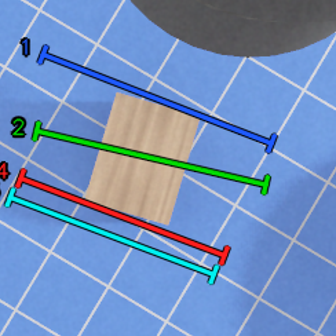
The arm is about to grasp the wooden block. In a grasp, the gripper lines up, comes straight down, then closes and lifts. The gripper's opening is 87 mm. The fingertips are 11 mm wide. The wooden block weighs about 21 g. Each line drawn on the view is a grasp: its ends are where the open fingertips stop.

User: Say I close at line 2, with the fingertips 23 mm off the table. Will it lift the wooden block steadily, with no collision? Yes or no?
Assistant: Yes
